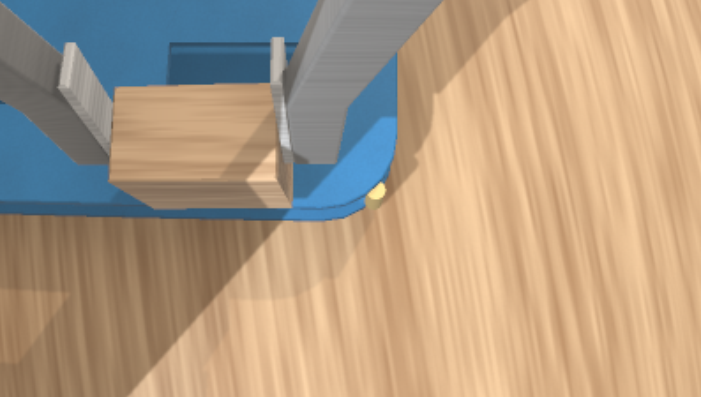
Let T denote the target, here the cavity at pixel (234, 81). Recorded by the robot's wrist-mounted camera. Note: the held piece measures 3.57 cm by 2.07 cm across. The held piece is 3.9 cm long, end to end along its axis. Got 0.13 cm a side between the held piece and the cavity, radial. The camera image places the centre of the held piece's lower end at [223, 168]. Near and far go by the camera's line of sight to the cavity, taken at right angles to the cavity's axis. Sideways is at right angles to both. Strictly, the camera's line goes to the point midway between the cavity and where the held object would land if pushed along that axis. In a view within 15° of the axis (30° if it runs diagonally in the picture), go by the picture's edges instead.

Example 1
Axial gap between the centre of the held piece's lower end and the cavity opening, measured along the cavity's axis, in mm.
5.4 mm
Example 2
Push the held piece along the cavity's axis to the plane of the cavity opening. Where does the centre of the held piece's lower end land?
[226, 173]
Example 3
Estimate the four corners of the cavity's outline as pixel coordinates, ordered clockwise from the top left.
[169, 42], [307, 42], [304, 123], [162, 122]
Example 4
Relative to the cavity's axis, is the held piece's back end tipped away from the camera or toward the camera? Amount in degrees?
toward, 1°
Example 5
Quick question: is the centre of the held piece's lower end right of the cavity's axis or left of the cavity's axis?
left
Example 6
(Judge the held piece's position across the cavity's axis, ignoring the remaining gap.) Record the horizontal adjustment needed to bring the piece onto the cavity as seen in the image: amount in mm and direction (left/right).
12.8 mm right
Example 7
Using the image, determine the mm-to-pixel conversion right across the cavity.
3.7
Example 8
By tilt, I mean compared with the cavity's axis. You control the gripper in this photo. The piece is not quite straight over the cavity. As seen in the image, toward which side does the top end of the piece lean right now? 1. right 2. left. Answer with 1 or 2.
2
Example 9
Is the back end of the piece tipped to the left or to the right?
left
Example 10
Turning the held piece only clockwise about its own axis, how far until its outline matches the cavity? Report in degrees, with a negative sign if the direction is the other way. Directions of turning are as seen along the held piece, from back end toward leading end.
1
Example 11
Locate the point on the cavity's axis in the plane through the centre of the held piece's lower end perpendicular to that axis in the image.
[232, 74]
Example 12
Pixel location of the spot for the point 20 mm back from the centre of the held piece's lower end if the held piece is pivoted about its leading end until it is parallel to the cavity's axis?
[210, 149]
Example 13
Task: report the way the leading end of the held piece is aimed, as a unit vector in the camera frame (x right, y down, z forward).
[0.03, 0.18, 0.98]
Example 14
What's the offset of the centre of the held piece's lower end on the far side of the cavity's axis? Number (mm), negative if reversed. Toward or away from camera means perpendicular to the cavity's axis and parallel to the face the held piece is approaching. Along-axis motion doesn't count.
-22.0
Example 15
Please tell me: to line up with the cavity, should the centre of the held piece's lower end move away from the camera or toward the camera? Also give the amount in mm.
away, 22.0 mm
